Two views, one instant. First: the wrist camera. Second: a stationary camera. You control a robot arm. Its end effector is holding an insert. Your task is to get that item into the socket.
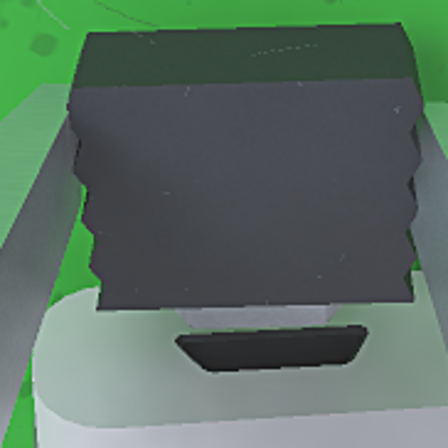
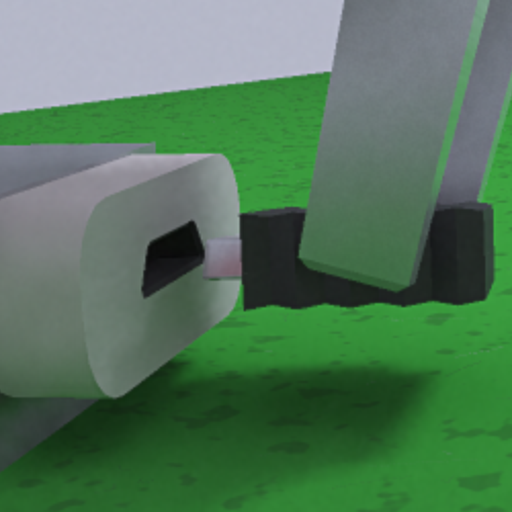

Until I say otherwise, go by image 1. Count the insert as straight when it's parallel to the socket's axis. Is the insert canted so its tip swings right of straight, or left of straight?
Right
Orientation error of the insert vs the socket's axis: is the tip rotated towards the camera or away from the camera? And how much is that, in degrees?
1° away
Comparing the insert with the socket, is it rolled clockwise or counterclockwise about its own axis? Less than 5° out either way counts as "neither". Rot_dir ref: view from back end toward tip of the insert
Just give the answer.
Clockwise
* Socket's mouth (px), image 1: [275, 348]
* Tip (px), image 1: [258, 312]
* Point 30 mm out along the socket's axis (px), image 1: [288, 199]
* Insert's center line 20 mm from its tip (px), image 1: [252, 212]
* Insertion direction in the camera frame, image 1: [-0.07, 0.82, 0.57]
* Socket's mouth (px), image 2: [174, 255]
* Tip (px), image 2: [221, 255]
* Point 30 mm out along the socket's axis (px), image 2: [343, 254]
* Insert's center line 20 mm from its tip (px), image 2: [334, 252]
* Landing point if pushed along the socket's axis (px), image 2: [180, 255]
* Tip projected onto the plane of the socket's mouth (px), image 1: [255, 347]
